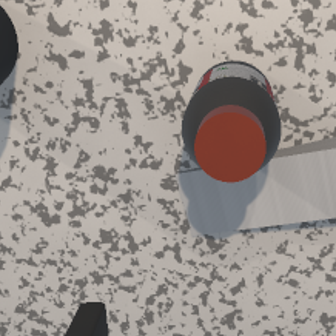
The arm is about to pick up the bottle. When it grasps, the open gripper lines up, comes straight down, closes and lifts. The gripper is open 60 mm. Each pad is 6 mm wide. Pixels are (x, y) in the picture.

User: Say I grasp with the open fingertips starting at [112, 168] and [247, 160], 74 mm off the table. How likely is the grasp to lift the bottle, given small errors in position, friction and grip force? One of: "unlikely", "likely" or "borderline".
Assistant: unlikely
